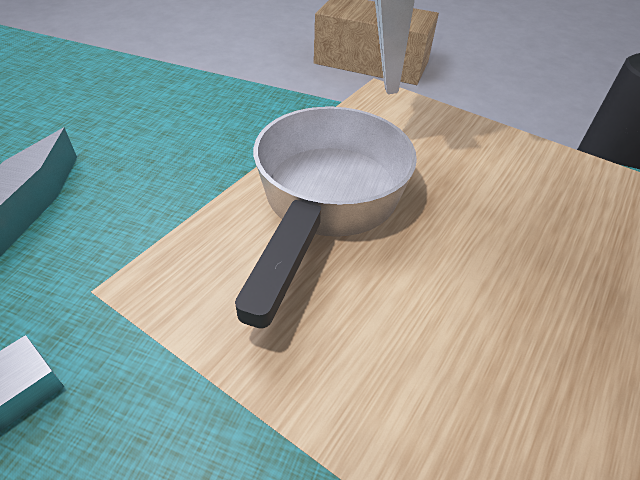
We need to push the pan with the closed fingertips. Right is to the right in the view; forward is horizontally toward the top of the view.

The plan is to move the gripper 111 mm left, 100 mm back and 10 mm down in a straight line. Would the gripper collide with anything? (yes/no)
no
